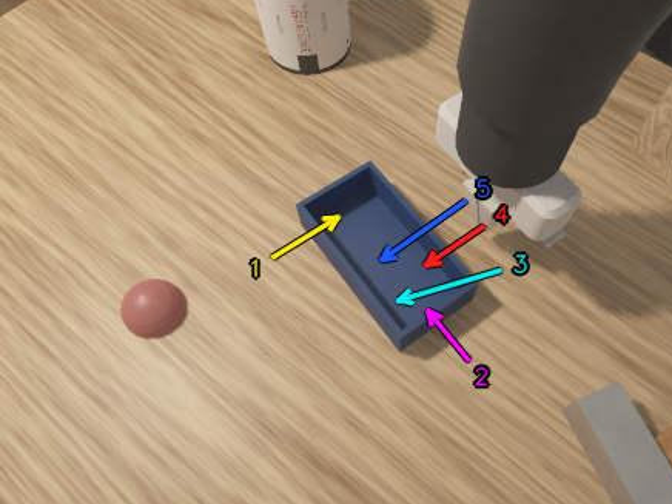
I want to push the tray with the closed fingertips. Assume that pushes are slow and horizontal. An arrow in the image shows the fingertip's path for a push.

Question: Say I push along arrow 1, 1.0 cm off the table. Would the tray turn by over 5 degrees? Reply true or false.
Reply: true
